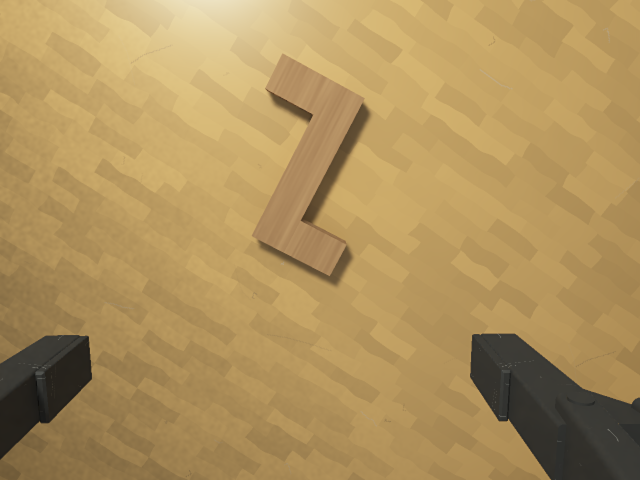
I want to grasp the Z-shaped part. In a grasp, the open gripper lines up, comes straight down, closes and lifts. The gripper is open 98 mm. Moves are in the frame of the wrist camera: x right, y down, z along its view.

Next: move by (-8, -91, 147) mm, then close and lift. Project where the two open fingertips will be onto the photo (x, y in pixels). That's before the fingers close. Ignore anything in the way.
(194, 126) and (378, 125)

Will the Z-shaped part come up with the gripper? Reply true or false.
true
